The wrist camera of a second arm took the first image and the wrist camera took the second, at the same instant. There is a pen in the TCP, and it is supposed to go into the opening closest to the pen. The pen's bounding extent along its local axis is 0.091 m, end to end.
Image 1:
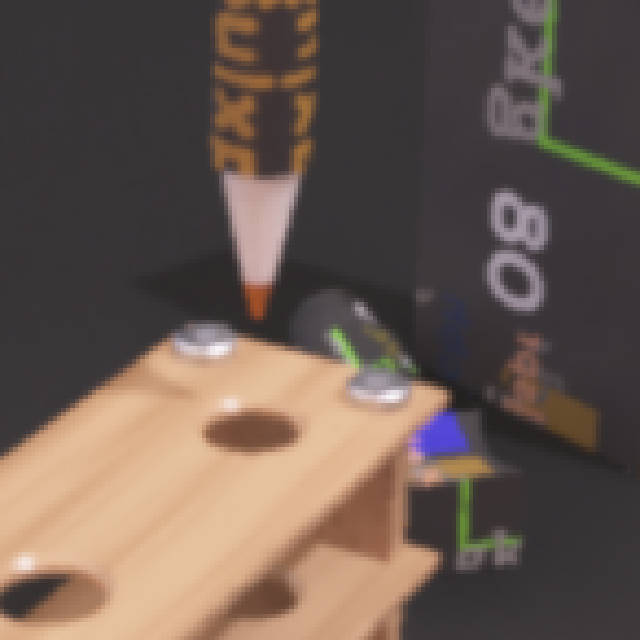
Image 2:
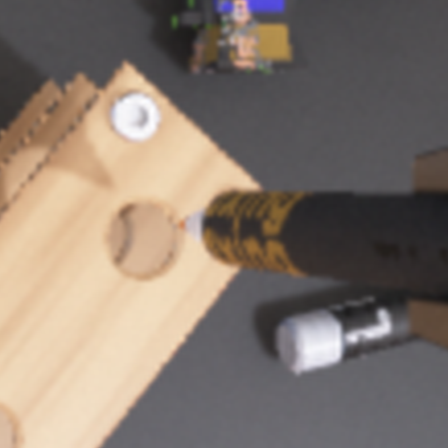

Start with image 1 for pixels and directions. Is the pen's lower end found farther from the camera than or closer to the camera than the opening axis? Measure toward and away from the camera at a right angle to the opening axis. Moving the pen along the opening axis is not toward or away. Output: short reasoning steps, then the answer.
Image 1: leading end at (257,315), opening at (251,424)
Image 2: leading end at (181,224), opening at (144,237)
Let g be the gap along the axis, d the offset away from image 1's camera, and s the offset to the right in image 1
s ≈ 0.6 mm
In image 1 it looks 10.9 mm out along the axis: 0.88 g + 0.47 d = 10.9
In image 2 it looks -2.2 mm across the axis (down is positive): -1.0 d + 0.09 s = -2.2
Solving: g = 11.2 mm, d = 2.3 mm
So: farther
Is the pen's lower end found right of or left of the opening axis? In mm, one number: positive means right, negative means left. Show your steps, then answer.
Leading end at (257,315), opening at (251,424)
Gap along the axis ≈ 11.1 mm
Pushed straight in, it lands at (256,413)
Its miss has a component of 5.5 px right
Scale that way ≈ 9.78 px/mm
Offset = 5.5 / 9.78 = 0.6 mm
So: 0.6
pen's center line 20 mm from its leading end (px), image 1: (262,127)
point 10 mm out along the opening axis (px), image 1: (251,335)
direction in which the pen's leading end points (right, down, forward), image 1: [-0.04, 0.86, 0.50]
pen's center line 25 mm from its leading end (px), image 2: (267,230)
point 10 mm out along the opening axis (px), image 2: (171,240)
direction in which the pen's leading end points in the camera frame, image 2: [-0.34, -0.03, 0.94]
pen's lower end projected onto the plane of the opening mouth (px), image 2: (151,222)
